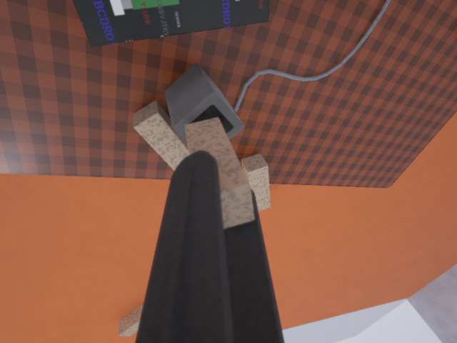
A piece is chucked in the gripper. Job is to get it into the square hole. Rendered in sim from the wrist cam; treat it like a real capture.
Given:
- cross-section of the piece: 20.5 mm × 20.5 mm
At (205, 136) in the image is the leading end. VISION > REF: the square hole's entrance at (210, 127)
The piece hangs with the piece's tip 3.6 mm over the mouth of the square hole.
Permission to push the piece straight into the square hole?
No. Tilt the piece's back end 2° to the right and 5° away from the viewer, pivoting on its leading end. Turn it 29° anticlockwise, as seen from its back end. Shift the piece 4.9 mm to the right and 1.9 mm toward the viewer. Then slide it straight in.

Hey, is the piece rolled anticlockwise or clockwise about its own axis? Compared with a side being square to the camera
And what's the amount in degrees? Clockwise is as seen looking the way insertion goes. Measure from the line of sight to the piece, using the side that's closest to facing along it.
clockwise, 3°

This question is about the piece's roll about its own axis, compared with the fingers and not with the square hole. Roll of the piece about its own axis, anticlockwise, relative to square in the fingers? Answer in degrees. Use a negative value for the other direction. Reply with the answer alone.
-29
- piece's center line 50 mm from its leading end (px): (221, 189)
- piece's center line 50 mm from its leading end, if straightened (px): (228, 194)
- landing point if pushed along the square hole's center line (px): (203, 133)
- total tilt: 6°
